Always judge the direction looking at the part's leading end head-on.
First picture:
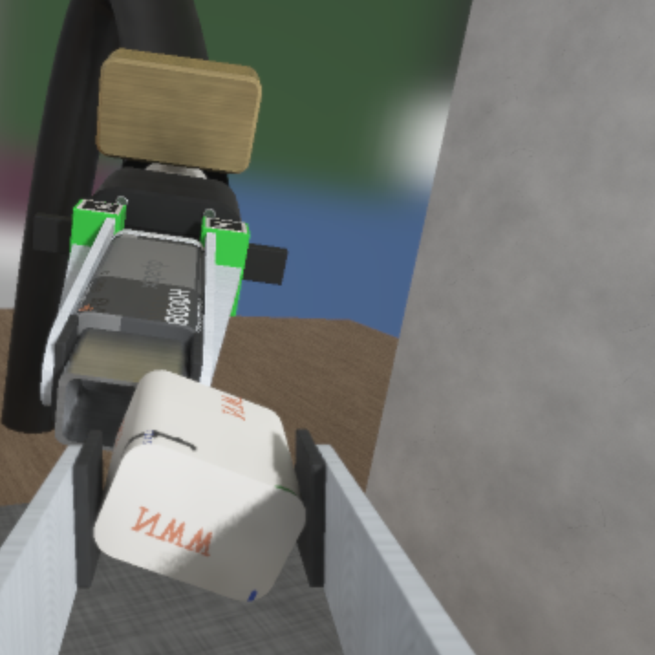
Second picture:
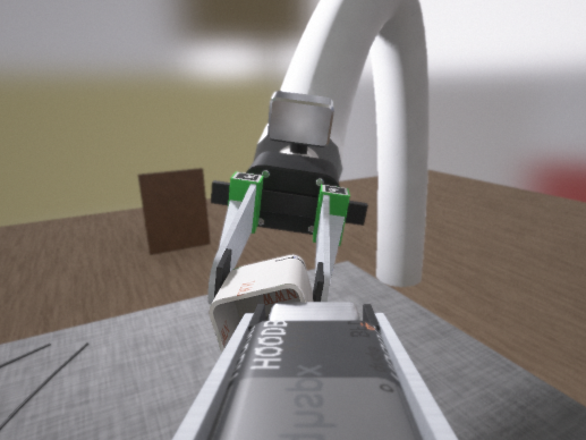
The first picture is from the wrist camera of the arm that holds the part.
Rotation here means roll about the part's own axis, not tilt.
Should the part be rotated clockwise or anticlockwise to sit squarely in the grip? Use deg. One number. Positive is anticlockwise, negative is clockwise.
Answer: -22.6
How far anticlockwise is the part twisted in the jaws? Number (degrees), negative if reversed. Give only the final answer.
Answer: 22.6
